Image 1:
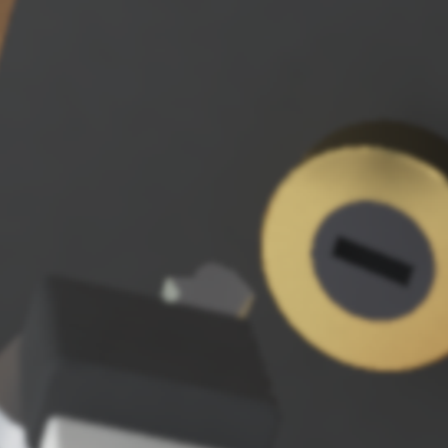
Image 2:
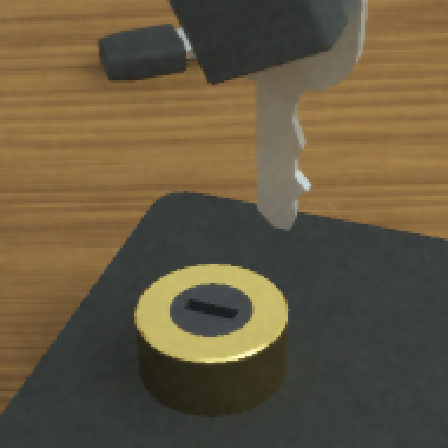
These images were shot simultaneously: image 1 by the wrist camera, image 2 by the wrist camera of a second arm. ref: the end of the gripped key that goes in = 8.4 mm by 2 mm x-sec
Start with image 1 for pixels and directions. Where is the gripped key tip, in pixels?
[220, 275]
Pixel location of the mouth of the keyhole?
[372, 261]
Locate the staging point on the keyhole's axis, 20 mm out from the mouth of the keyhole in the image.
[337, 325]
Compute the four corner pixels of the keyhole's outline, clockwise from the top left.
[337, 234], [414, 266], [407, 287], [330, 255]
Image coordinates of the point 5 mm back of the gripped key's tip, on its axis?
[207, 291]
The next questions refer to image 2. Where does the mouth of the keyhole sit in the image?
[211, 309]
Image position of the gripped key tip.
[284, 225]
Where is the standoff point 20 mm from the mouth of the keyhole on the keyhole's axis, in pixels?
[207, 212]
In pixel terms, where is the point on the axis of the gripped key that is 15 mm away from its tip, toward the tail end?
[285, 142]
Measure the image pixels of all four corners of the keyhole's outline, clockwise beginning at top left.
[189, 299], [239, 310], [233, 320], [183, 308]
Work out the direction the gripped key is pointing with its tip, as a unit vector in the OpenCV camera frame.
[0.04, 0.75, 0.66]
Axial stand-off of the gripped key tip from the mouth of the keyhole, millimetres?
20.6 mm
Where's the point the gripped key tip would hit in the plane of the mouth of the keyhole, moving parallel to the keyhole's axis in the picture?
[282, 326]
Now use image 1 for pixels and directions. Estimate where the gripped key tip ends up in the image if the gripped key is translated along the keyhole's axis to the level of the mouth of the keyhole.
[267, 215]
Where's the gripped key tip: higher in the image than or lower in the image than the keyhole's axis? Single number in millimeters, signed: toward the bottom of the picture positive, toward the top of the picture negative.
-3.8
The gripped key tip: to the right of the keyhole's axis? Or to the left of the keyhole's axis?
left
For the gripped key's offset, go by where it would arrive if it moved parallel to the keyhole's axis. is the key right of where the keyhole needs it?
no
